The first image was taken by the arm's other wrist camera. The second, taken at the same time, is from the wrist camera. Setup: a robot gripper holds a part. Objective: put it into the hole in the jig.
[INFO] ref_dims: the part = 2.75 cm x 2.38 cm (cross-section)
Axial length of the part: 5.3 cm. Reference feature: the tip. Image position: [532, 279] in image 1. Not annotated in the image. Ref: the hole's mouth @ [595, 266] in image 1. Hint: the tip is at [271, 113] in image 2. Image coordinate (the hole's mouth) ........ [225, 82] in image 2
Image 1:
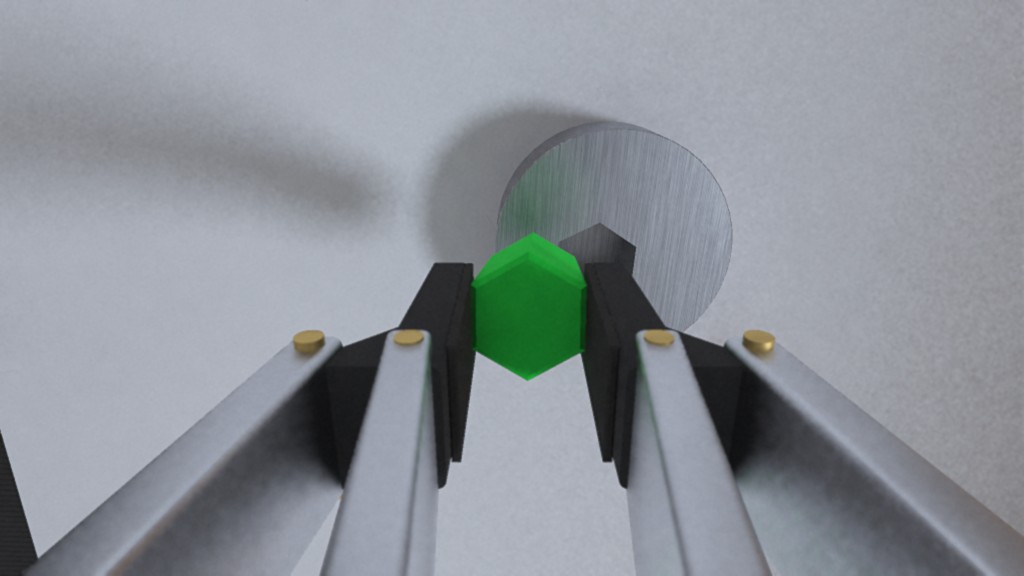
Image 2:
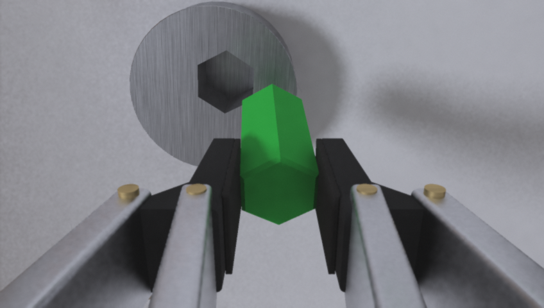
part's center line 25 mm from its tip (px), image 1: [531, 294]
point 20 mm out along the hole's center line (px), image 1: [602, 285]
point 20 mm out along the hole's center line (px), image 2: [220, 94]
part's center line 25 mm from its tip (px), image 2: [275, 146]
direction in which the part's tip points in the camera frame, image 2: [-0.04, -0.56, 0.83]
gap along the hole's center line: 29.7 mm
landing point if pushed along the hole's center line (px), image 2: [271, 94]
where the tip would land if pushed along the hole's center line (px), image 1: [530, 250]
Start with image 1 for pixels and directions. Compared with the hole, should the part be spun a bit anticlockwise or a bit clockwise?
clockwise
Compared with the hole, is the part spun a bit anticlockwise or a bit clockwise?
anticlockwise
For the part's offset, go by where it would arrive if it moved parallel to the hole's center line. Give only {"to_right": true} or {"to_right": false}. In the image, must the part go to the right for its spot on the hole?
{"to_right": true}
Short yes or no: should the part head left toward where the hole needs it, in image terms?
No
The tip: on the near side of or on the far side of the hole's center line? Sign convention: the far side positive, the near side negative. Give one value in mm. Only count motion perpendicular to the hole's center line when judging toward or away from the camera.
-10.7
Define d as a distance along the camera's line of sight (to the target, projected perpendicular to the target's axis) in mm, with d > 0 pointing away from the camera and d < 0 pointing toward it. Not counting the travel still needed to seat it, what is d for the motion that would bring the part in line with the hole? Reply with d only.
10.7
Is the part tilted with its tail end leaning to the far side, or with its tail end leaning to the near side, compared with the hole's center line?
near side
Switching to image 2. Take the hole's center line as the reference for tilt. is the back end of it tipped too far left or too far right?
right
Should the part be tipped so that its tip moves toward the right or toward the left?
Its tip should move toward the right.
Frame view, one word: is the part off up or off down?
down
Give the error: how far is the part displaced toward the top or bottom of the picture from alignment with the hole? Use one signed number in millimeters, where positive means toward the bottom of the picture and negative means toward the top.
+5.4 mm
